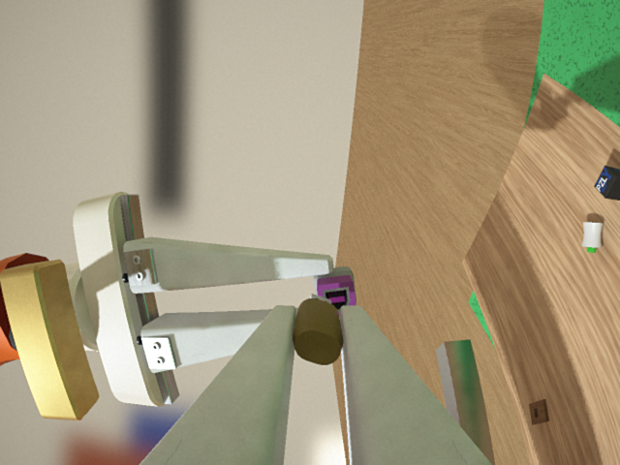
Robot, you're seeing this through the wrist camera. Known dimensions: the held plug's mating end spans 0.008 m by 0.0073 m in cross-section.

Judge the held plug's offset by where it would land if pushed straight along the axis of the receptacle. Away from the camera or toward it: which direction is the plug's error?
Toward the camera.
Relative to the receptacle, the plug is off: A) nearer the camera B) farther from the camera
A
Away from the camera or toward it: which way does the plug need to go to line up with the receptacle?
away
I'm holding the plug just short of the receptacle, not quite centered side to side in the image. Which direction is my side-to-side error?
Leftward.
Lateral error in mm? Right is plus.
-7.7 mm
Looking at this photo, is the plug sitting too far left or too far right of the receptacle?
It's sitting too far left.
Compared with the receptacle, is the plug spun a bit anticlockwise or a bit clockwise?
clockwise
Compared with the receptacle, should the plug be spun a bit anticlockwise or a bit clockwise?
anticlockwise
